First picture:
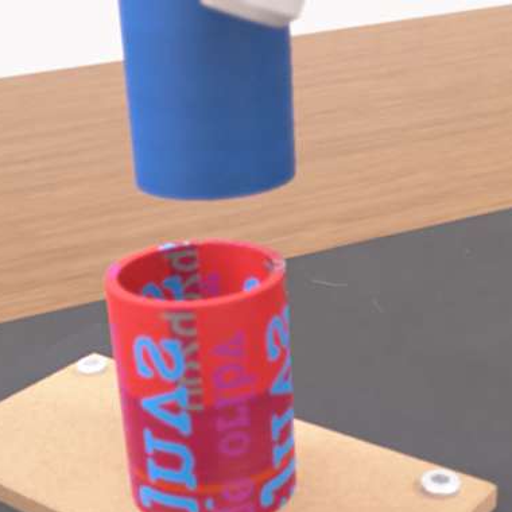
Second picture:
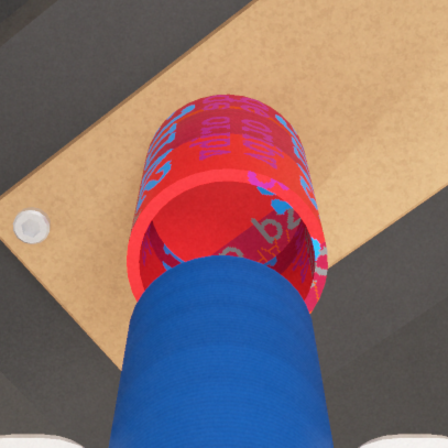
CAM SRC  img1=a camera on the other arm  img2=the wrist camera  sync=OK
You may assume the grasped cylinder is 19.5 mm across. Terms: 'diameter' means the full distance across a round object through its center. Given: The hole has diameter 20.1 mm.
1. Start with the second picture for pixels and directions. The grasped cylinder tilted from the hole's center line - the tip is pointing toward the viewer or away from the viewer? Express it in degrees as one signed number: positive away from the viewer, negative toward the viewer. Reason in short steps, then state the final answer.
If it were straight, the grasped cylinder would be seen about 28° from end-on
It's seen about 28° from end-on
Its tail end leans 28 - 28 = 0°
Answer: 0
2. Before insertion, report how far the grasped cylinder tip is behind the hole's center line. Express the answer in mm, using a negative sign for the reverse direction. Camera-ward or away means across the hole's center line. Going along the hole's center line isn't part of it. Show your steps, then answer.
The second picture: tip at (220, 340), hole at (227, 264)
The first picture: tip at (215, 176), hole at (195, 270)
Let g be the gap along the axis, d the offset away from the second picture's camera, and s the offset to the right in the second picture
s ≈ -0.7 mm
In the second picture it looks 8.0 mm out along the axis: 0.4 g + 0.91 d + 0.01 s = 8.0
In the first picture it looks 11.2 mm out along the axis: 0.93 g + 0.06 d + 0.36 s = 11.2
Solving: g = 12.1 mm, d = 3.5 mm
Answer: +3.5
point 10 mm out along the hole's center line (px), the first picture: (188, 194)
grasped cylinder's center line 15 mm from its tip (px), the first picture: (207, 51)
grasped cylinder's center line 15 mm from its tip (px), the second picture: (221, 418)
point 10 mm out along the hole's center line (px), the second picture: (227, 302)
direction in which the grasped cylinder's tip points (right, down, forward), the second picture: [0.00, -0.34, 0.94]
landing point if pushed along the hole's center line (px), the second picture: (220, 291)
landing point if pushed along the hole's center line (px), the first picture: (222, 268)
